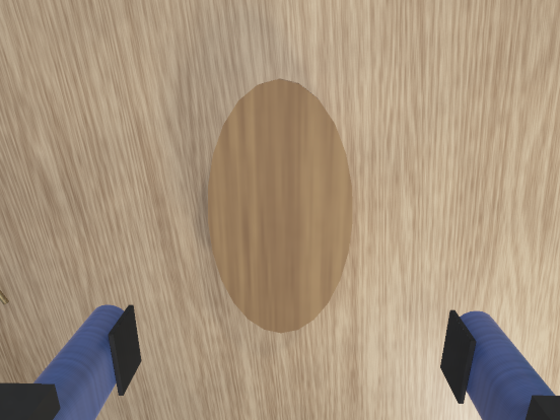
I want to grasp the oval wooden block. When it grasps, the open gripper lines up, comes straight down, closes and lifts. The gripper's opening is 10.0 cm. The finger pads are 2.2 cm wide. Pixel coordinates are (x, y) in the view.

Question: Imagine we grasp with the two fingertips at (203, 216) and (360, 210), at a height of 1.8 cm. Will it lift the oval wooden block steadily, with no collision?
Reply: Yes
